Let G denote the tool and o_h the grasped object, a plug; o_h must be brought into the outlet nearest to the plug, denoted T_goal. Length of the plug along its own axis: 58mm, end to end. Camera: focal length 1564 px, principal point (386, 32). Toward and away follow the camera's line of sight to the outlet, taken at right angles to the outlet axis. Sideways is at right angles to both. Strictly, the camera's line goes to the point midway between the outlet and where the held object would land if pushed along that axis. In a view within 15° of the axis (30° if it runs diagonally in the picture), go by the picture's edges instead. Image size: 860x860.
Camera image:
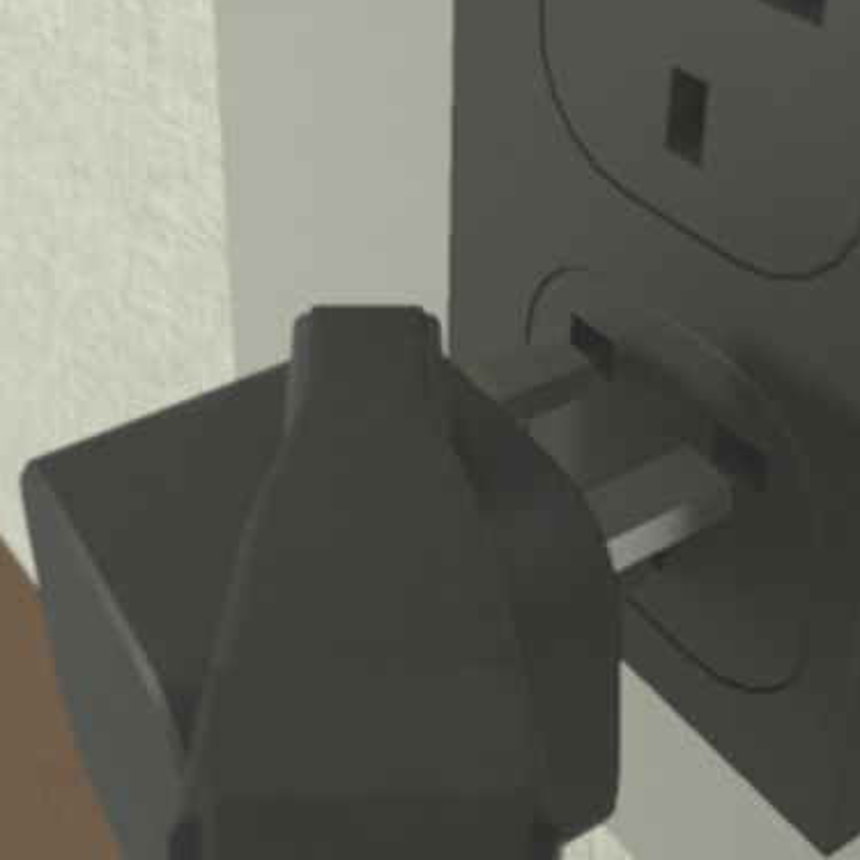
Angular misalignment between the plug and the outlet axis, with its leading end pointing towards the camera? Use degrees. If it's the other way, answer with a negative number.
5
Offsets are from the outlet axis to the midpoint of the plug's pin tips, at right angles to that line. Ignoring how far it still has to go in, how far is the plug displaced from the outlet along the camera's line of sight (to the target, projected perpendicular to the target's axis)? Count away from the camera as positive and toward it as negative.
+1 mm
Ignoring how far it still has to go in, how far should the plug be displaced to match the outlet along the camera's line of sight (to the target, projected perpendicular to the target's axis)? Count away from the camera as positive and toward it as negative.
-1 mm
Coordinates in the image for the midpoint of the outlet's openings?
(655, 473)
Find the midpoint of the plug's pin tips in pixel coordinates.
(640, 488)
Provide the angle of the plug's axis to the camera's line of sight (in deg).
62 degrees
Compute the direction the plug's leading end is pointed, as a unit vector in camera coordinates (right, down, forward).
[0.87, -0.25, 0.43]
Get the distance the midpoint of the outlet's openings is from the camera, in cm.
17.3 cm
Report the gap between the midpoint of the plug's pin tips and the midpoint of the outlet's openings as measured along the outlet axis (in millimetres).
2 mm
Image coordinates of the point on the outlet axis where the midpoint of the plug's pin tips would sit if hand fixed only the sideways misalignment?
(641, 480)
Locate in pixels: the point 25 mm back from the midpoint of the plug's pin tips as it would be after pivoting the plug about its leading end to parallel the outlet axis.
(445, 585)
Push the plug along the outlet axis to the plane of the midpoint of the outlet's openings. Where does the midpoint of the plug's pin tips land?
(654, 481)
